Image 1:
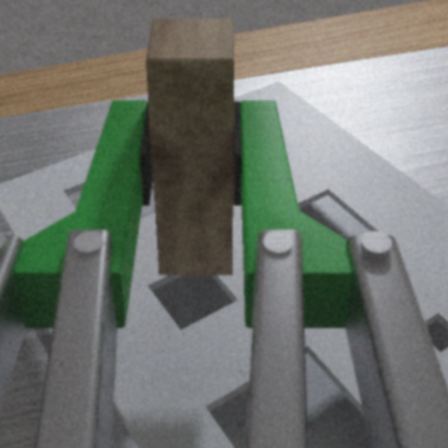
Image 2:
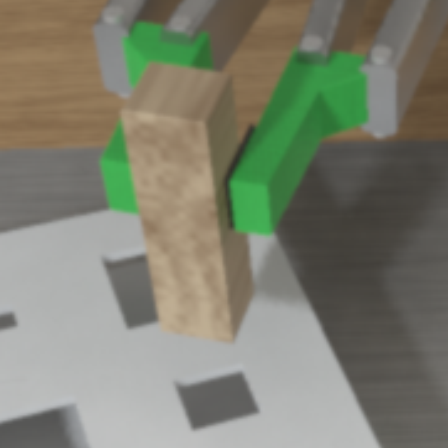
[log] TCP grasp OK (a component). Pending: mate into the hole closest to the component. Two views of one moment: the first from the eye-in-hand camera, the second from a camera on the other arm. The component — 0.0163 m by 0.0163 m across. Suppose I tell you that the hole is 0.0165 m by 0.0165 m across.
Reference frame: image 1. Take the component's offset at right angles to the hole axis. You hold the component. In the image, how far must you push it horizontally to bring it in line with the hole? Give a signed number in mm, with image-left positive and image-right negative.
+1.4 mm

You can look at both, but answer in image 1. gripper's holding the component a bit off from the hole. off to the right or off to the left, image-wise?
to the right

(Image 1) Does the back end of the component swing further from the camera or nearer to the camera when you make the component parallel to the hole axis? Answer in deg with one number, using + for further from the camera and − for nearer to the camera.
0

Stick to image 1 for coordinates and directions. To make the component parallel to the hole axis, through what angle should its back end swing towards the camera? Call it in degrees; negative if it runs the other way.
0

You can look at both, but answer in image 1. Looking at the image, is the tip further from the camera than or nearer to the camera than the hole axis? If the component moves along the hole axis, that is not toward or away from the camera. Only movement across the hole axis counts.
nearer

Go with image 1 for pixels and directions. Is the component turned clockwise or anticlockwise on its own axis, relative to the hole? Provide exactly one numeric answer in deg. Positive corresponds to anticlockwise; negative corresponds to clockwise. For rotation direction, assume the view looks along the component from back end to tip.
-33
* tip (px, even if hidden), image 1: (197, 250)
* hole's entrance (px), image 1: (192, 292)
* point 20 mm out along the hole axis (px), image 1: (190, 233)
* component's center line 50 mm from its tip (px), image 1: (192, 63)
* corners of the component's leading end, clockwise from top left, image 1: (165, 226), (230, 226), (230, 275), (160, 275)
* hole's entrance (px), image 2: (217, 396)
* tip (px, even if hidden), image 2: (208, 313)
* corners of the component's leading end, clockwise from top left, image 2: (185, 284), (252, 295), (232, 343), (163, 331)
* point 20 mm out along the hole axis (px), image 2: (208, 333)
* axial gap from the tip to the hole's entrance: 20.2 mm
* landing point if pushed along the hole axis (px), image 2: (217, 377)
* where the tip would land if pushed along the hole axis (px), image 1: (198, 310)

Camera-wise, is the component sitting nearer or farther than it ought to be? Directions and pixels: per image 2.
farther

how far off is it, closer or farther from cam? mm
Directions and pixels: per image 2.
farther, 5.9 mm

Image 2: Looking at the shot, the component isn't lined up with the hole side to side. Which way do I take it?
Left

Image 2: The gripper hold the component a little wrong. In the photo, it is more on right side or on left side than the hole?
Right side
